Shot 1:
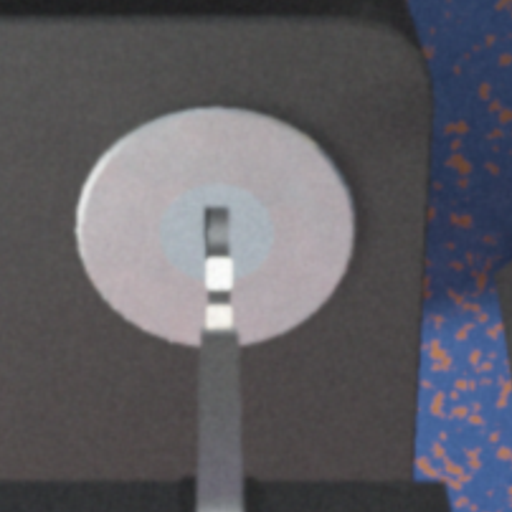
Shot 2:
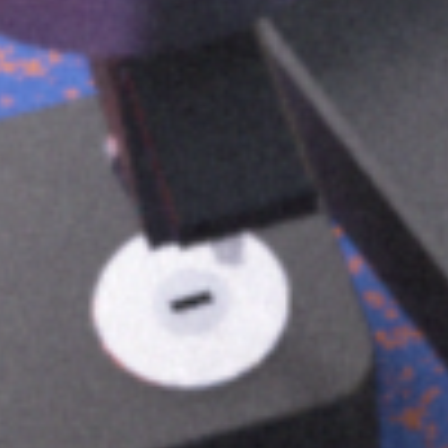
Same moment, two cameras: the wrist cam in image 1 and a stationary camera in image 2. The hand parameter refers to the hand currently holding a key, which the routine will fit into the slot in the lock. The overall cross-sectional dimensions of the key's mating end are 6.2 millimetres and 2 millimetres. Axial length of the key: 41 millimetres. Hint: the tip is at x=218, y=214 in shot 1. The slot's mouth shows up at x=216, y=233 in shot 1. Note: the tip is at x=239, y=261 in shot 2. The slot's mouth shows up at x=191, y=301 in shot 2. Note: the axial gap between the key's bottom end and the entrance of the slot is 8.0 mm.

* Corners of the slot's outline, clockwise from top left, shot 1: x=204, y=206, x=228, y=206, x=228, y=260, x=204, y=260
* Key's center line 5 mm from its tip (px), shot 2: x=231, y=244
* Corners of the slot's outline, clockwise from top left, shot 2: x=168, y=301, x=211, y=289, x=215, y=302, x=172, y=314
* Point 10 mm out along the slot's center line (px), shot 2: x=185, y=267
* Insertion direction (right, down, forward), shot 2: [-0.01, 0.50, 0.87]
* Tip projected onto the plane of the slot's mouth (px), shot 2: x=242, y=289
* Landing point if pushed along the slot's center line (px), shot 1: x=218, y=168
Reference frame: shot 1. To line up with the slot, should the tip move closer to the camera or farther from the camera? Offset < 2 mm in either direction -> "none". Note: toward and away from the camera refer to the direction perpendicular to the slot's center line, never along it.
Farther
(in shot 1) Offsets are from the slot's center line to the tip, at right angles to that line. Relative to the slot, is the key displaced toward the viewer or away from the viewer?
Toward the viewer
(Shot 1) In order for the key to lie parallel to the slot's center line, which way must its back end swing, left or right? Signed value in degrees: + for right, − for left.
0
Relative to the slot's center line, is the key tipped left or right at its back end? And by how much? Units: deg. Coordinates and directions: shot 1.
0 degrees
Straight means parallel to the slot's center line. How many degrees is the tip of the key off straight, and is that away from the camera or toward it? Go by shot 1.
9°, toward the camera
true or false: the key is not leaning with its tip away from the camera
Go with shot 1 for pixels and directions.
true
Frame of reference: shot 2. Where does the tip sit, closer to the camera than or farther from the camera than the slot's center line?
Farther
